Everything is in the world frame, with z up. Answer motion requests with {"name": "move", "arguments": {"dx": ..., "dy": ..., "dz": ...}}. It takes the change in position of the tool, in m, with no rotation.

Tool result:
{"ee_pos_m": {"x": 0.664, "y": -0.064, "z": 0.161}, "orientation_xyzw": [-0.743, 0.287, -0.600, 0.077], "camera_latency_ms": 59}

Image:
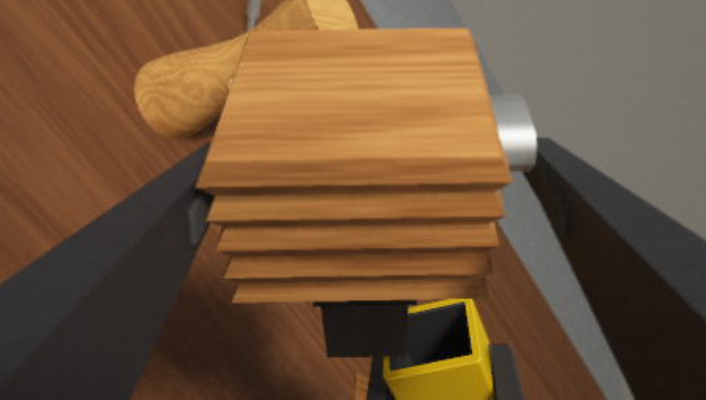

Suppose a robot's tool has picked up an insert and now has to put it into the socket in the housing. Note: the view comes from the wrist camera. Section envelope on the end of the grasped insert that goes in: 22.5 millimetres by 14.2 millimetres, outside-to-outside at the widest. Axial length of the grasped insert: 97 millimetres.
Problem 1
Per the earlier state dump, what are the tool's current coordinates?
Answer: {"x": 0.664, "y": -0.064, "z": 0.161}

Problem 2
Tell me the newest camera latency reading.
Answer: 59 ms

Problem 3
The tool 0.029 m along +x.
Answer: {"name": "move", "arguments": {"dx": 0.029, "dy": 0.000, "dz": 0.000}}
